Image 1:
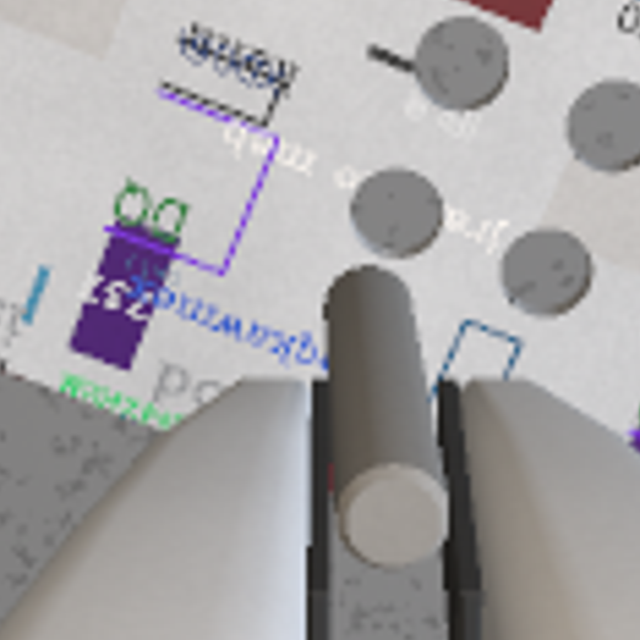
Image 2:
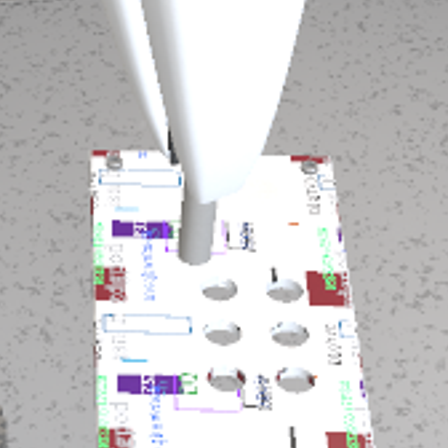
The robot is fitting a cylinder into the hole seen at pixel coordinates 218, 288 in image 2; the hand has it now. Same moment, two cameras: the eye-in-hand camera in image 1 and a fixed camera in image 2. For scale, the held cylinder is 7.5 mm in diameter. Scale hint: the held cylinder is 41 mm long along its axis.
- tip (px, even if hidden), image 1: (367, 305)
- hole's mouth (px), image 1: (396, 214)
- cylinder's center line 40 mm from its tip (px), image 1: (393, 516)
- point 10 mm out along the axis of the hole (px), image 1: (399, 249)
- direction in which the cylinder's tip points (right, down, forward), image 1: [-0.02, -0.31, 0.95]
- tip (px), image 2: (194, 256)
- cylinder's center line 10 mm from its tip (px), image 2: (197, 220)
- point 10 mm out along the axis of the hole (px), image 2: (222, 252)
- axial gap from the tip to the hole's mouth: 8.5 mm
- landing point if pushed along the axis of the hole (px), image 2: (191, 286)
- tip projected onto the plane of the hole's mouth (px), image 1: (366, 272)
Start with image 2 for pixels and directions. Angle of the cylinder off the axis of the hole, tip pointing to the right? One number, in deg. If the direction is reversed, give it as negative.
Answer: -1
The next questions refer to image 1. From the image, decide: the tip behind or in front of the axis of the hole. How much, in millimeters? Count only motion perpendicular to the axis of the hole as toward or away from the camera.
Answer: behind, 5.2 mm
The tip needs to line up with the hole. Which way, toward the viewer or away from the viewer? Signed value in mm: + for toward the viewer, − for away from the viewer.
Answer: 5.2
